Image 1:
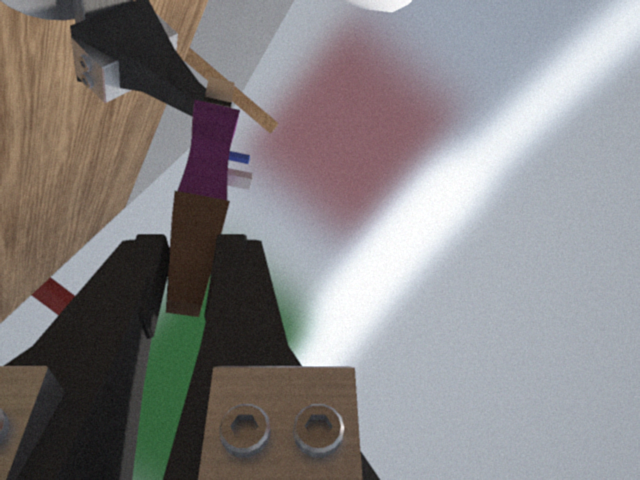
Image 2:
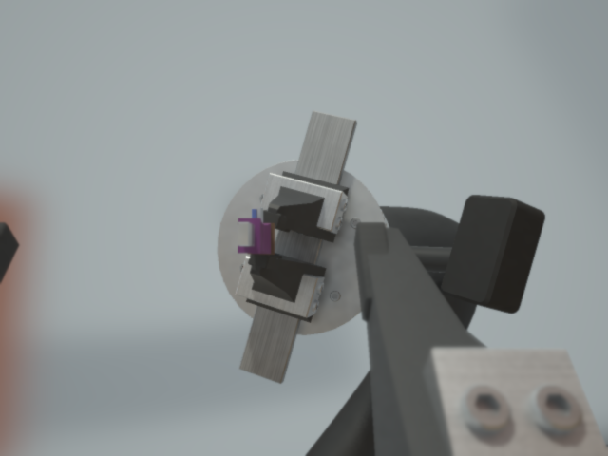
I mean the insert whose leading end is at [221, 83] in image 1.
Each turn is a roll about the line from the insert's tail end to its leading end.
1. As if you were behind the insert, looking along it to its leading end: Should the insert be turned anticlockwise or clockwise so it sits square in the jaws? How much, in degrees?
16° anticlockwise
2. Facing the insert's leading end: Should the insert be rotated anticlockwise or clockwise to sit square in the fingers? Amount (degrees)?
16° clockwise
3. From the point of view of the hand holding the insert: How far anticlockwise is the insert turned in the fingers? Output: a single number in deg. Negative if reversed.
-16
